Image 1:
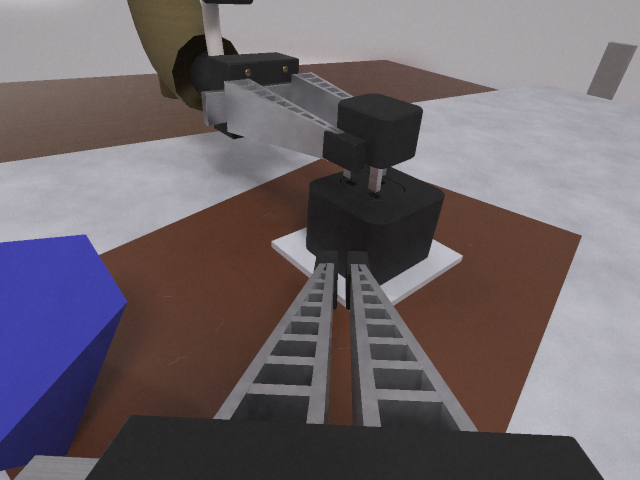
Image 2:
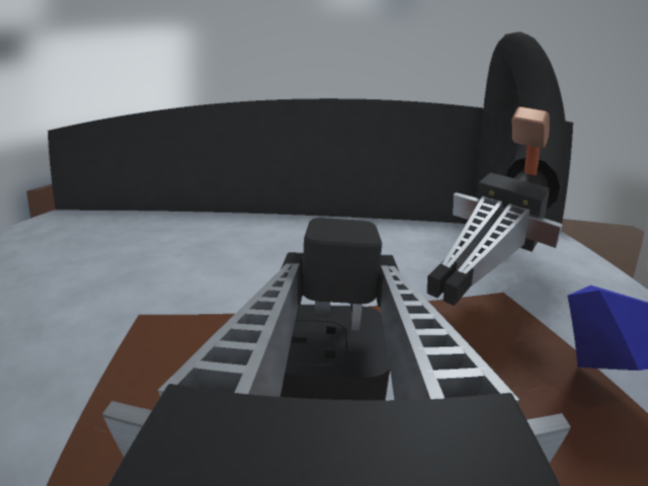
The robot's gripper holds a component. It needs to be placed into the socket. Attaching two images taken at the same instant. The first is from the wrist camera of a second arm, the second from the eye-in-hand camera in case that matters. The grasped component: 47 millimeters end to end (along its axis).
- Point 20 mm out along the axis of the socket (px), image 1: (376, 158)
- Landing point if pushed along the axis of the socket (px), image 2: (335, 333)
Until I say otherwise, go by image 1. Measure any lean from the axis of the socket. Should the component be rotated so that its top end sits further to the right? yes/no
yes
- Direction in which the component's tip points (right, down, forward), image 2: [-0.05, 0.95, 0.32]
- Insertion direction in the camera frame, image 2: [-0.01, 0.95, 0.31]
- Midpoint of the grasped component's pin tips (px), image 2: (336, 315)
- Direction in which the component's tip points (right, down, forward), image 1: [-0.03, 0.81, 0.58]
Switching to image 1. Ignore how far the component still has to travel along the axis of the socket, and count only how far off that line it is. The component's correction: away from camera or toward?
Away from the camera.
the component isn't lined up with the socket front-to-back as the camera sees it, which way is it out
forward, toward the camera
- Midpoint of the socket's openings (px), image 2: (312, 340)
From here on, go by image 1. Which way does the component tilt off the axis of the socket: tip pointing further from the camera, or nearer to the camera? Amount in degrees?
Further, 2 degrees
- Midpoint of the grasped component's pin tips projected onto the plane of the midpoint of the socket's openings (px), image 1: (369, 194)
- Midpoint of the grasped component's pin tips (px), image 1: (371, 179)
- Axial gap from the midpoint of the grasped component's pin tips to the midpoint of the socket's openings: 11 mm
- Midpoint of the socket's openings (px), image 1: (372, 185)
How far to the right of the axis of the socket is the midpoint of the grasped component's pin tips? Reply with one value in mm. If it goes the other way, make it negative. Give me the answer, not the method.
-1
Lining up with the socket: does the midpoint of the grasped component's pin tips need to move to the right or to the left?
Right
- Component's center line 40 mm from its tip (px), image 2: (342, 243)
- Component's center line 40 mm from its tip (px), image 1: (378, 117)
